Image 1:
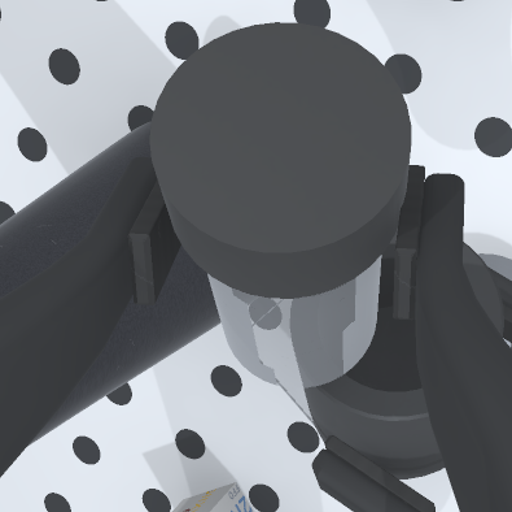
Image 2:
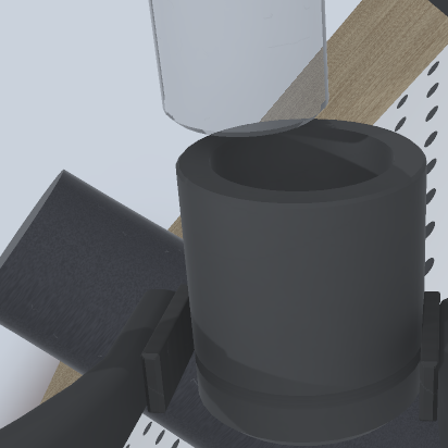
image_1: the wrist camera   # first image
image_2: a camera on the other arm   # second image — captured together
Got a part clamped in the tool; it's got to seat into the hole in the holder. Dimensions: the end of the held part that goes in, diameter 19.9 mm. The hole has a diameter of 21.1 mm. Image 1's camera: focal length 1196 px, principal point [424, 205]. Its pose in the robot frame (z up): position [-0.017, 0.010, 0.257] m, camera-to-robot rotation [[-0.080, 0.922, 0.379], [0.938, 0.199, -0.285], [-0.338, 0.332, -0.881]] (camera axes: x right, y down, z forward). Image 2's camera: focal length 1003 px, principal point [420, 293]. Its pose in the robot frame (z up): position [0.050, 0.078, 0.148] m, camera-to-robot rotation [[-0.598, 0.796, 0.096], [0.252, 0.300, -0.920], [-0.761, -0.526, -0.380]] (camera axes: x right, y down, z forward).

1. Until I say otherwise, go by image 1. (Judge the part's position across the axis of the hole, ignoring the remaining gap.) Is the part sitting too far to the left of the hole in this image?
Yes

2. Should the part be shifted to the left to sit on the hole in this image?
No

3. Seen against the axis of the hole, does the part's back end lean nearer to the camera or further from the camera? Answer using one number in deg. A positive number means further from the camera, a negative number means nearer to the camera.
-3

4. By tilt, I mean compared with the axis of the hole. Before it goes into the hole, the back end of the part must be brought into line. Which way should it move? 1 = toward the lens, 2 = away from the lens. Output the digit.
2

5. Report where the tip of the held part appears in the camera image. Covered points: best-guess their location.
[300, 315]

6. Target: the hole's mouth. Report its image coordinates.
[397, 315]

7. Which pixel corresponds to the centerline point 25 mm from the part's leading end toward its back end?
[292, 240]

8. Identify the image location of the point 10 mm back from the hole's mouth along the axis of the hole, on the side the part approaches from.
[395, 285]

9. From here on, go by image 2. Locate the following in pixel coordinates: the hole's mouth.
[302, 156]

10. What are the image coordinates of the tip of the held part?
[247, 108]

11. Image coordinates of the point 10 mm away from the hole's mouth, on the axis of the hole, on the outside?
[299, 70]

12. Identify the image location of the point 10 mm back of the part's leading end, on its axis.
[240, 26]

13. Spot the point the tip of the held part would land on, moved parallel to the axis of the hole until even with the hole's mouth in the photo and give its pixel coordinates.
[248, 127]

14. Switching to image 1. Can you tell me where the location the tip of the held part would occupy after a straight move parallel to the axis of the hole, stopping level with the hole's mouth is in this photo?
[301, 322]

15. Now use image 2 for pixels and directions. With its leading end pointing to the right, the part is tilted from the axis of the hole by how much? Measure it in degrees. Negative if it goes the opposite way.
1

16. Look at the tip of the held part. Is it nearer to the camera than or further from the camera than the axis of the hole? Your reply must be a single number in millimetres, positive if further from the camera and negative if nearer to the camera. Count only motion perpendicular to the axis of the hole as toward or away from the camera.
11

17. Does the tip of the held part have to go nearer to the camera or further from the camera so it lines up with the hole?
Nearer
